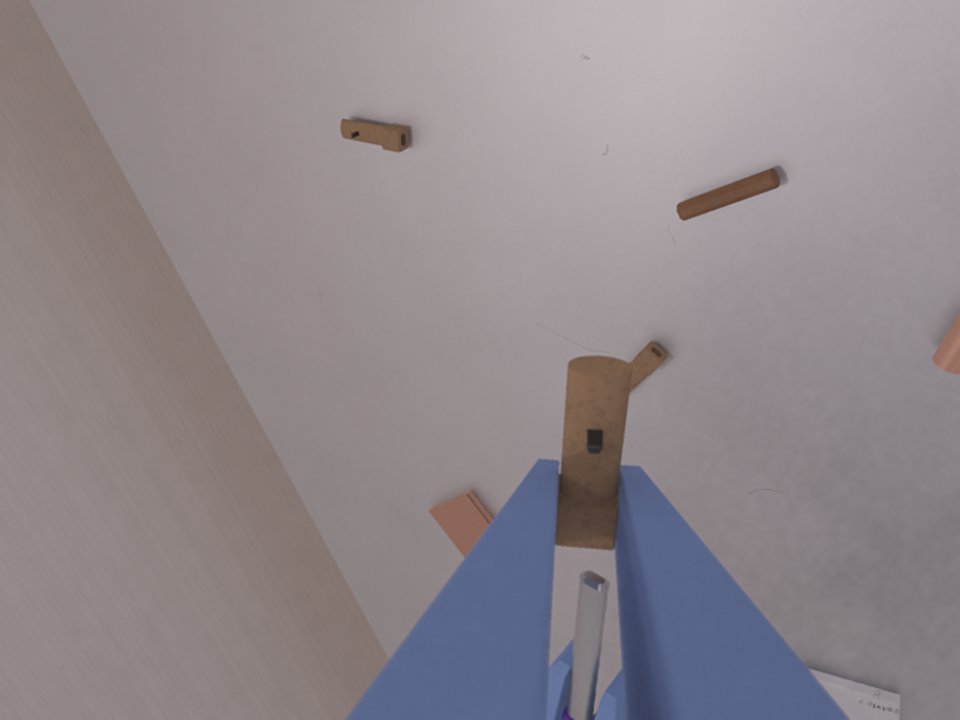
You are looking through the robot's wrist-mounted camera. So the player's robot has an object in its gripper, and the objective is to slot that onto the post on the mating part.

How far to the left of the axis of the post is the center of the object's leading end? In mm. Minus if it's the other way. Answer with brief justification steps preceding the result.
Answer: Leading end at (584, 532), post at (594, 577)
Gap along the axis ≈ 7.3 mm
Pushed straight on, it lands at (581, 560)
Its miss has a component of 14.9 px left
Scale that way ≈ 5.74 px/mm
Offset = 14.9 / 5.74 = 2.6 mm
So: 2.6
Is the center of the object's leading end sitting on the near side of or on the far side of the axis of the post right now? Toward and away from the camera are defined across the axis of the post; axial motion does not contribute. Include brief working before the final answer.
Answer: Leading end at (584, 532), post at (594, 577)
Gap along the axis ≈ 7.3 mm
Pushed straight on, it lands at (581, 560)
Its miss has a component of 14.4 px to the far side
Scale that way ≈ 4.38 px/mm
Offset = 14.4 / 4.38 = 3.3 mm
So: far side
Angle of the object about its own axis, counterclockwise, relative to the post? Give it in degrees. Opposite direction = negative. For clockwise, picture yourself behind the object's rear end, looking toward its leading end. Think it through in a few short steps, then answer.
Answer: Across its leading end, its midline runs from (555, 529) to (613, 534)
Matched to the post, that would run from (560, 519) to (609, 546)
So it's rolled about 32° counterclockwise
So: 32
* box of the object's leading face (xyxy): [554, 513, 614, 551]
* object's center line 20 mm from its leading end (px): (592, 444)
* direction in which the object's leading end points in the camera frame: [0.01, 0.82, 0.58]
